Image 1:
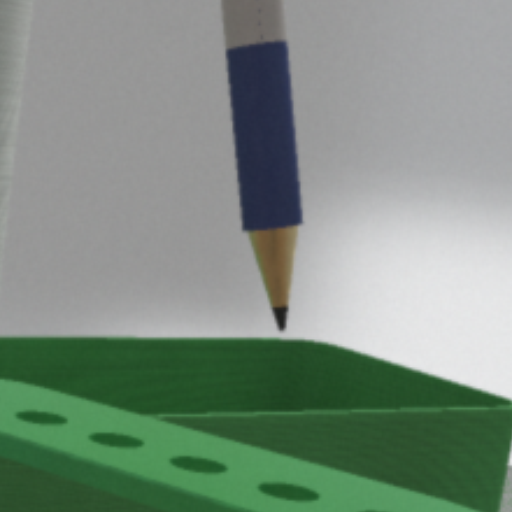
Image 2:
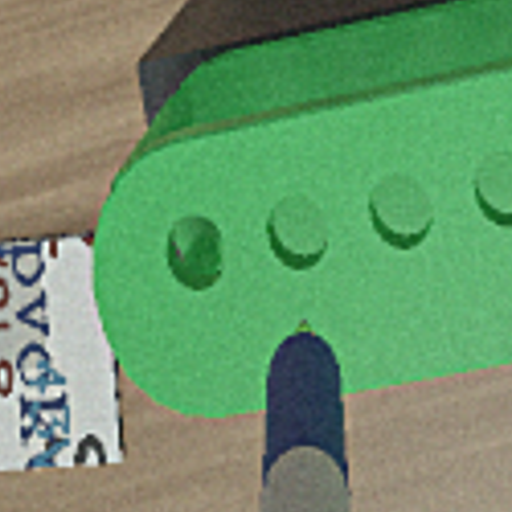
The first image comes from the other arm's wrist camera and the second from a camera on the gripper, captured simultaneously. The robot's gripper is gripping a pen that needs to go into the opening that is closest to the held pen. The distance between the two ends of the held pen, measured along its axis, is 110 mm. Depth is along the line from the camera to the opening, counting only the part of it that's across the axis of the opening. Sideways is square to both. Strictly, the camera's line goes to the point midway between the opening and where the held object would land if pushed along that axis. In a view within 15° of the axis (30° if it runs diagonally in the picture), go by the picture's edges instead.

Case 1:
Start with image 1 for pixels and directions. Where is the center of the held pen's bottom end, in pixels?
(282, 331)
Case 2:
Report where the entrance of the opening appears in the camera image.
(288, 491)
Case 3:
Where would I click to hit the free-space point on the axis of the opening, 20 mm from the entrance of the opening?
(314, 334)
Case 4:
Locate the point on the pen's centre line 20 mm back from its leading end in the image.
(267, 168)
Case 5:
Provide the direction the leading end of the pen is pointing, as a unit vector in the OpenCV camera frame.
[0.13, 0.98, 0.17]
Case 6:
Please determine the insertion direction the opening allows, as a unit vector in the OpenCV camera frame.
[-0.10, 0.97, 0.24]
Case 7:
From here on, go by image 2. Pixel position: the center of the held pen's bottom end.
(303, 324)
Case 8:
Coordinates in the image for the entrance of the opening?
(297, 231)
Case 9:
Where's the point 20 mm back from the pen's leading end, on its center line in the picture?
(304, 417)
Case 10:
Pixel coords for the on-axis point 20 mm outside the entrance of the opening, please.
(262, 330)
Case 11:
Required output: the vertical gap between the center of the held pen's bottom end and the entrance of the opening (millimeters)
19
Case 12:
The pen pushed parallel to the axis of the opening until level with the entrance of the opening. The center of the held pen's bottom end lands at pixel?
(332, 228)
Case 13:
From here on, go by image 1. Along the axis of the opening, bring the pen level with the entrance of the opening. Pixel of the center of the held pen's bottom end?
(258, 481)
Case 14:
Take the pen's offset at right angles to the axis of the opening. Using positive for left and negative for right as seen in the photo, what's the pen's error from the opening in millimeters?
+4 mm
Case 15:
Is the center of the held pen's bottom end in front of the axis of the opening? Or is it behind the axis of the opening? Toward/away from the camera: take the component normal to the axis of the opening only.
Behind
